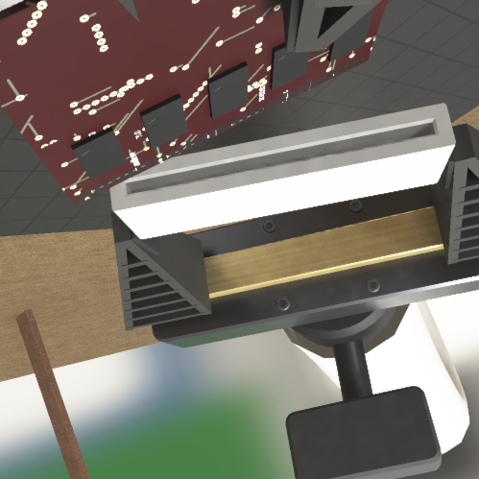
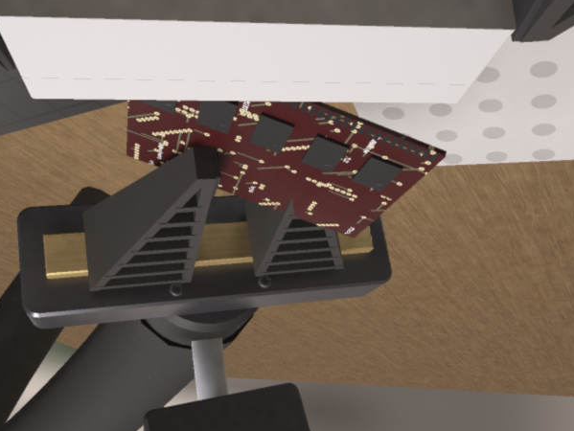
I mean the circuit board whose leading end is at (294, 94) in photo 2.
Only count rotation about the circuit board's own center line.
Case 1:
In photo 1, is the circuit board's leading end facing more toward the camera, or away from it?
away
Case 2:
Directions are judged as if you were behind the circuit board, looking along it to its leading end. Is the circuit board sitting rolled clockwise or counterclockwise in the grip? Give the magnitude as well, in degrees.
25° counterclockwise
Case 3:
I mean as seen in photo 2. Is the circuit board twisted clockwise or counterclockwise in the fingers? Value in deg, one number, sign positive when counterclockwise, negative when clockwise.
-25
